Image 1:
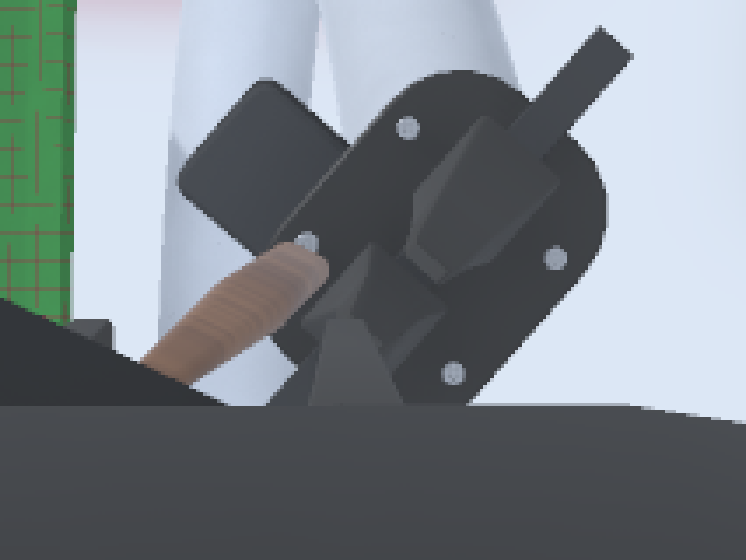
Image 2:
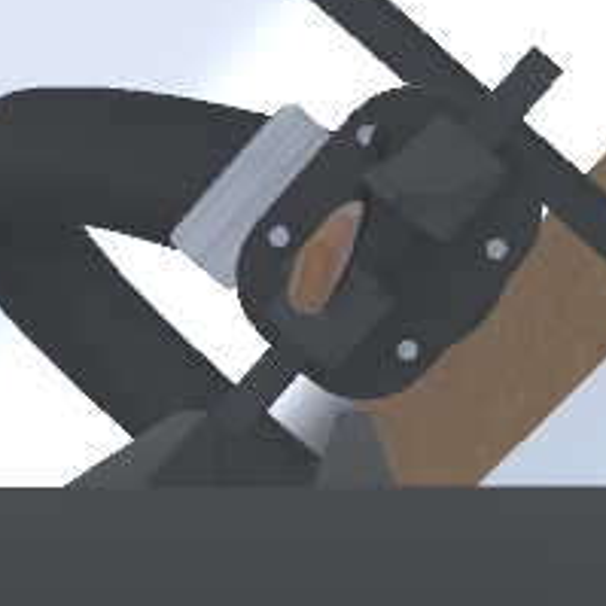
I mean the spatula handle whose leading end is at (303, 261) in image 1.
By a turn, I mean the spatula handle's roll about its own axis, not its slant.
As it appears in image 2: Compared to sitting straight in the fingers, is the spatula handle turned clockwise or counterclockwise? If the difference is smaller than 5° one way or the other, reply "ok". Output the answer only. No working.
counterclockwise

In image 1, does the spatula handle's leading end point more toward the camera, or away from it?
away

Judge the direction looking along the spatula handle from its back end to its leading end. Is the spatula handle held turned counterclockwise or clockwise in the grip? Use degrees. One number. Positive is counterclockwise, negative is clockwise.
-25

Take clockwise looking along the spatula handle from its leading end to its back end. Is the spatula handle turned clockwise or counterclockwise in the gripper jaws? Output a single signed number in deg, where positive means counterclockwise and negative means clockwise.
25

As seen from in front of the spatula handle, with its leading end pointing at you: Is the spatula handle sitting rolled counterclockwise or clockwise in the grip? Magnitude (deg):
25° counterclockwise
